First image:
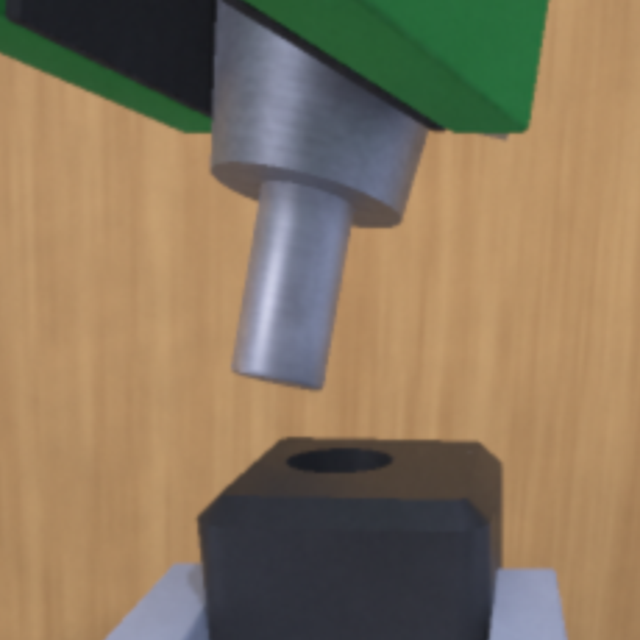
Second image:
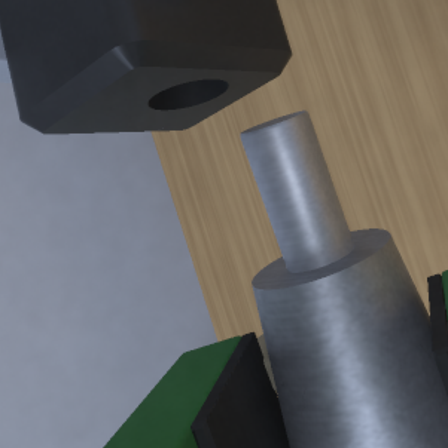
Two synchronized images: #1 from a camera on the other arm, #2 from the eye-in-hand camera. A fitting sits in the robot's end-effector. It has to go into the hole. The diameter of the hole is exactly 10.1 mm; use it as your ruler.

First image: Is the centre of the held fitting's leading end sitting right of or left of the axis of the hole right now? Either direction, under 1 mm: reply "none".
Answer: Left
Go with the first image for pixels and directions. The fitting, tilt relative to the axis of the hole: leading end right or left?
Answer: Left
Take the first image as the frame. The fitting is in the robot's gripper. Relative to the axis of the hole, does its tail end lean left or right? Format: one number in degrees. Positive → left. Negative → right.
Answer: -13
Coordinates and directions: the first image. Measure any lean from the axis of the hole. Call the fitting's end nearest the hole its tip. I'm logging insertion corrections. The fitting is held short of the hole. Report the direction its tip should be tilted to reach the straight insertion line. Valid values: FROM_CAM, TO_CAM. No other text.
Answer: FROM_CAM
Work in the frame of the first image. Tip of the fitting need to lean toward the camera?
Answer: No
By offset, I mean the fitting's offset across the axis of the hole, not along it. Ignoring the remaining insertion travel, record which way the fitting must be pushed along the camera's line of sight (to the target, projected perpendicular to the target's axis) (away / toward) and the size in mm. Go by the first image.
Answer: Toward, 7.3 mm
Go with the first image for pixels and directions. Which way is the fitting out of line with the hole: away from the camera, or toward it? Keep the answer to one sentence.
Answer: It is out of line away from the camera.
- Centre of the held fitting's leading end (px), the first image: (277,381)
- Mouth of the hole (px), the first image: (340,460)
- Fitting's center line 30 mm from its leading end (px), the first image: (329,73)
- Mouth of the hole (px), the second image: (188,95)
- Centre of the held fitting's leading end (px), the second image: (273,121)
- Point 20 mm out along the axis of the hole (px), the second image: (230,251)
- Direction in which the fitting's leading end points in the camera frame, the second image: [-0.32, -0.94, -0.10]
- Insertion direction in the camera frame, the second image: [-0.29, -0.93, 0.22]
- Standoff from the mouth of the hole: 6.3 mm
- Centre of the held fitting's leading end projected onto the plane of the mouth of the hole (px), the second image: (259,74)
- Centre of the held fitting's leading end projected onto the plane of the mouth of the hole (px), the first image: (281,444)
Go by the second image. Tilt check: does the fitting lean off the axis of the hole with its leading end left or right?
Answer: Left
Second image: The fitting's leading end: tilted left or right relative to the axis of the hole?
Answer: Left
